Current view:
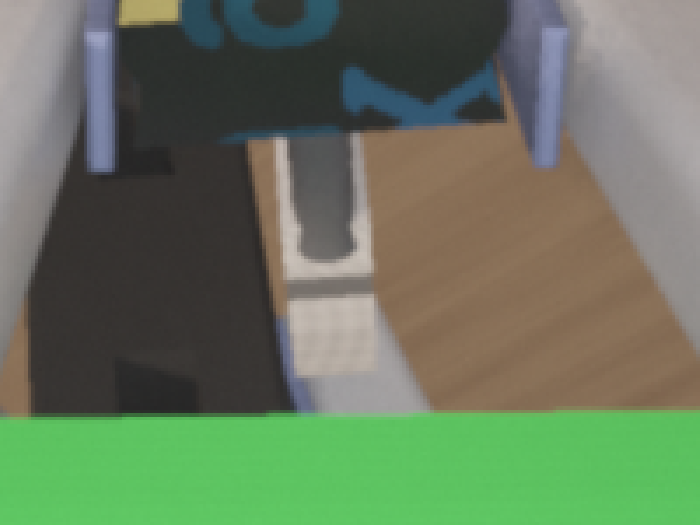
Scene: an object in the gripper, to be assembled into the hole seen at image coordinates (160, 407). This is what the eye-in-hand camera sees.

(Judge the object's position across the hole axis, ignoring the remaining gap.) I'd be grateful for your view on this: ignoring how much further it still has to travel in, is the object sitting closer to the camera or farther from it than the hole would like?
farther
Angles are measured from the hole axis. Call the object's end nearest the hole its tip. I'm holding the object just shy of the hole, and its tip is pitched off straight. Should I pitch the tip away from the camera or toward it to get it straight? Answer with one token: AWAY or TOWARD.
TOWARD
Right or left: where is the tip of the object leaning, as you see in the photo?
right
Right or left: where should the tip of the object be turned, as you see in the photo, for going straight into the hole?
left
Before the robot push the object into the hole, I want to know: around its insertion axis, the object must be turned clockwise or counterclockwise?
Counterclockwise
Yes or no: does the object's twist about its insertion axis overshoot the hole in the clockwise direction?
Yes
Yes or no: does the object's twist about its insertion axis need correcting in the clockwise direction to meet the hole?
No
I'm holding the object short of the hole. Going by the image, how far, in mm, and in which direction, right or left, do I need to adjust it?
14.6 mm, left
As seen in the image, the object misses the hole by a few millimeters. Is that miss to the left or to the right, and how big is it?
To the right, 14.6 mm
